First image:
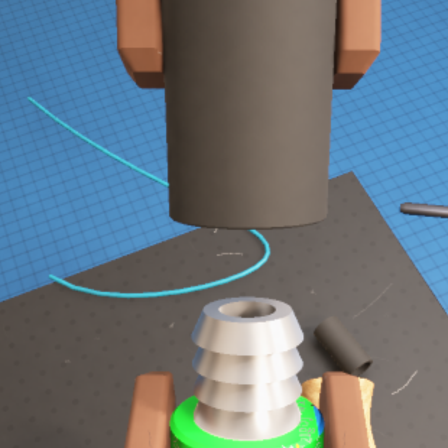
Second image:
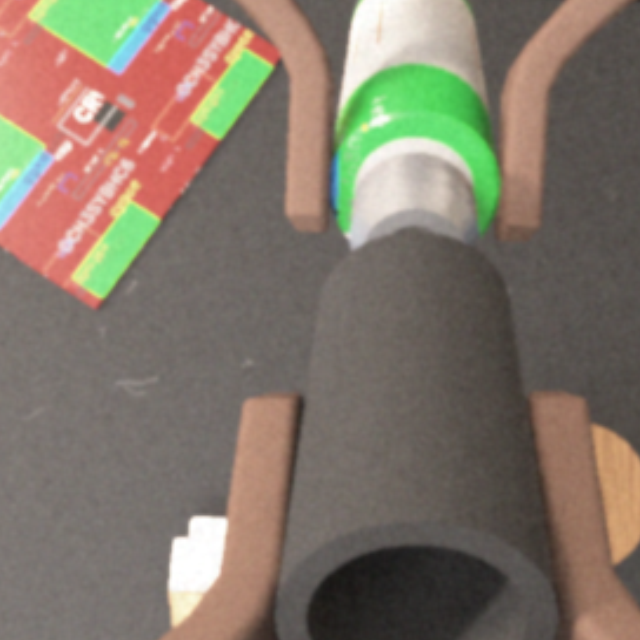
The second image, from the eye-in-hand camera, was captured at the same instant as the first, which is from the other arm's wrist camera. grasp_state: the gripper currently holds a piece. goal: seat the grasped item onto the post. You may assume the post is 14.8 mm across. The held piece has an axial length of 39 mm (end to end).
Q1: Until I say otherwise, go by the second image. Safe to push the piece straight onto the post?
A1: Yes. It's lined up and straight, so slide it straight on.
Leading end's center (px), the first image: (247, 216)
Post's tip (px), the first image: (247, 309)
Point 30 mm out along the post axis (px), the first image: (248, 58)
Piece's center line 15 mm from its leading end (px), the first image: (248, 87)
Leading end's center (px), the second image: (415, 313)
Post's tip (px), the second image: (414, 254)
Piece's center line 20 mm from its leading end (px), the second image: (415, 442)
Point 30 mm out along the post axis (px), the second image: (415, 428)
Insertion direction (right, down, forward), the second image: [0.01, -0.53, 0.85]
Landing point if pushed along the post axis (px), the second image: (414, 254)
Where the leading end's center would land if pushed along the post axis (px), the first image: (247, 309)
